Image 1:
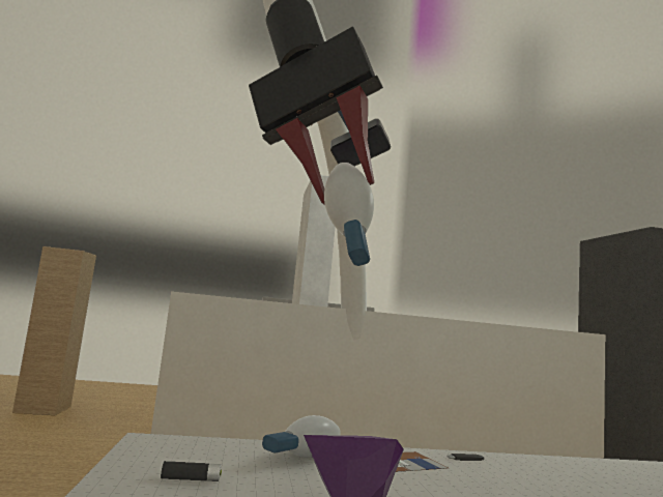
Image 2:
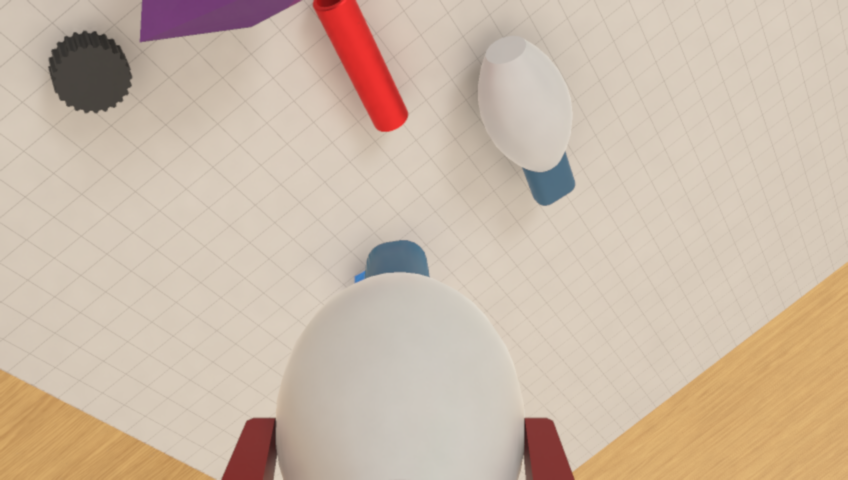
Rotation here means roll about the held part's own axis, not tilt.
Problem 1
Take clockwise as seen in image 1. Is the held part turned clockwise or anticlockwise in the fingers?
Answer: Clockwise

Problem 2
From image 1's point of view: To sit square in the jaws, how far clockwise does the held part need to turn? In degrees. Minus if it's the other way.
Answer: -8

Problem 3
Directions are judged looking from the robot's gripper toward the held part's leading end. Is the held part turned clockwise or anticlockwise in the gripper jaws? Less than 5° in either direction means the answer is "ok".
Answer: Anticlockwise
